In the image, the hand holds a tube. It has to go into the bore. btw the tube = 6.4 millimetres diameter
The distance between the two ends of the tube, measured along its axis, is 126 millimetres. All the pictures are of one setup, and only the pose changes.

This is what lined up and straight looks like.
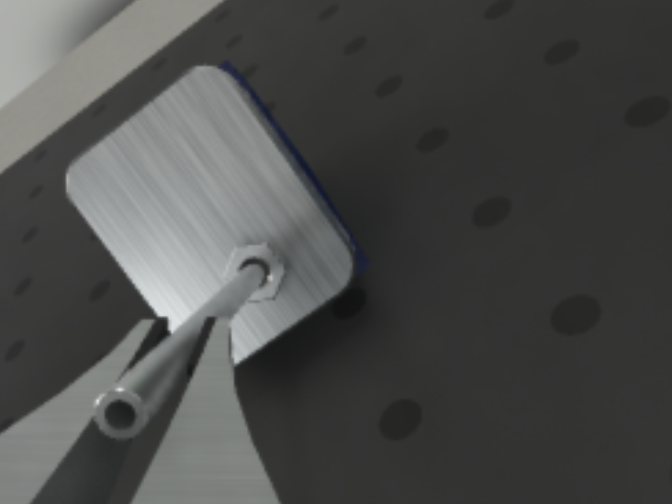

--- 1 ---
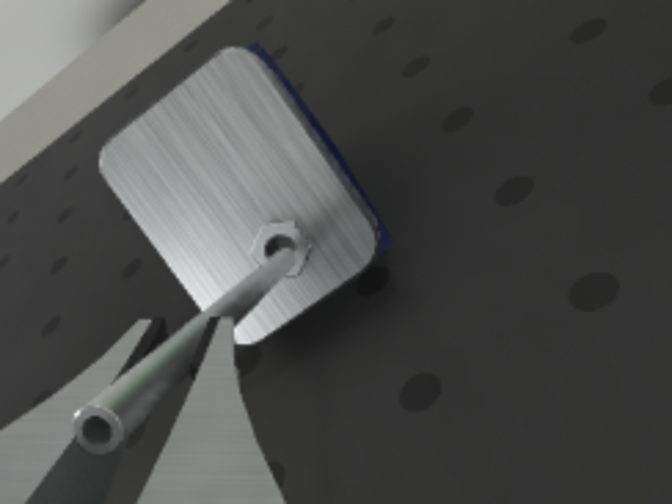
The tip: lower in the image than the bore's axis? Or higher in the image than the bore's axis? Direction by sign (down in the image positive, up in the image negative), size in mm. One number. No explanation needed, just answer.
1.1
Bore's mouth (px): x=280, y=250

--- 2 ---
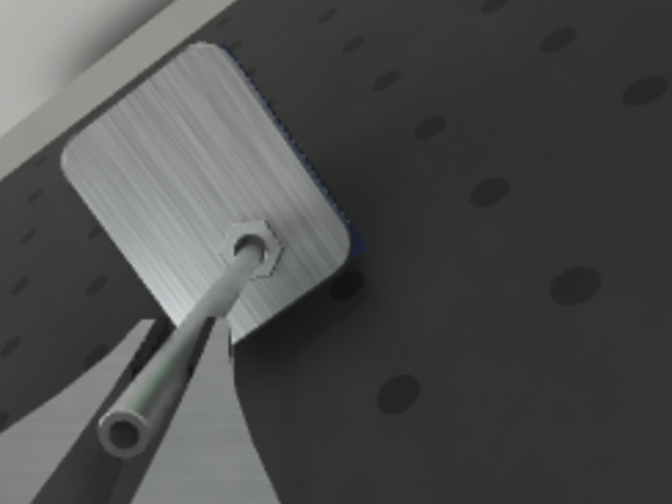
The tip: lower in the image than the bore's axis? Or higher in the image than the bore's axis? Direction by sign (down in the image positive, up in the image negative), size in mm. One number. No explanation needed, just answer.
1.4
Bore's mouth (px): x=250, y=250

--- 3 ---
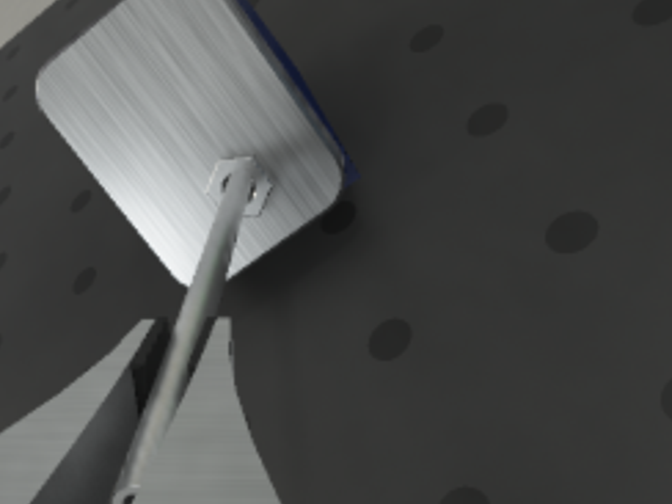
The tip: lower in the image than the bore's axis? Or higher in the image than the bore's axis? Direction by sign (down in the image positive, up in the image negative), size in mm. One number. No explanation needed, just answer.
-2.8
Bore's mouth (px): x=239, y=188

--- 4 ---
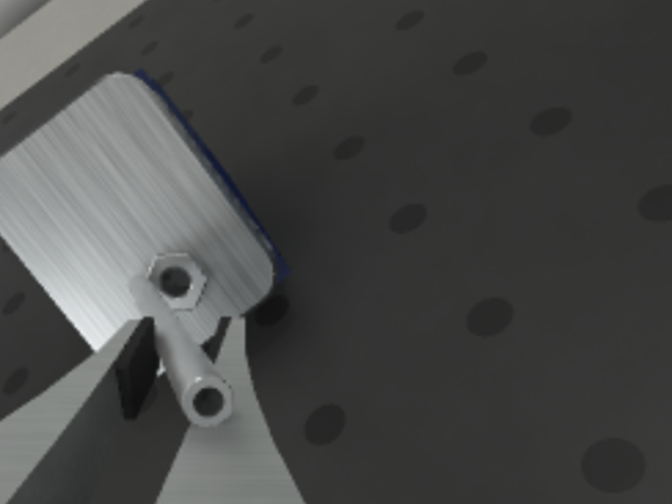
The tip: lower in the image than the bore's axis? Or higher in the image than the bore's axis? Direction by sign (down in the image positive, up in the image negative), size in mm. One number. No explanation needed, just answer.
0.2
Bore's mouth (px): x=175, y=283

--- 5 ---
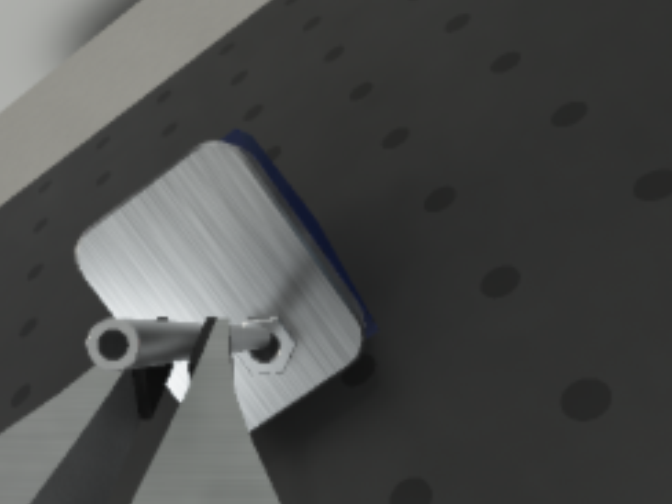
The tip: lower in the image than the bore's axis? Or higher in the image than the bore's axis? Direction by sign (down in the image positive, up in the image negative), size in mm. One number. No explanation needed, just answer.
-3.0
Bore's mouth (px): x=264, y=347

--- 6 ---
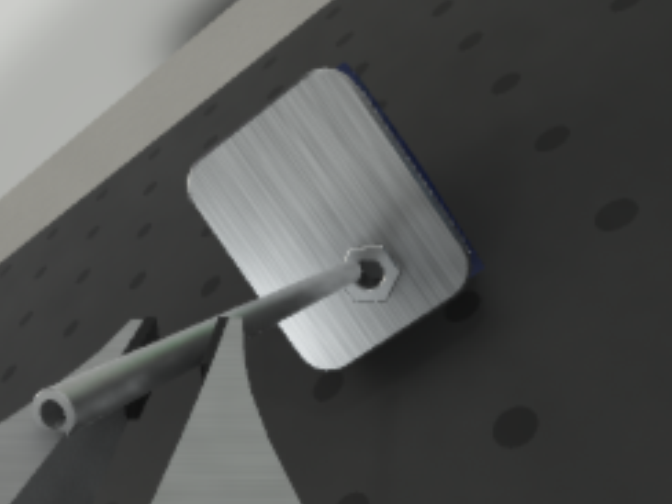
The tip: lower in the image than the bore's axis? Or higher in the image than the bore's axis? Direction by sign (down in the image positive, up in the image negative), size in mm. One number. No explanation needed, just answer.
-2.2
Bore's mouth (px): x=368, y=275
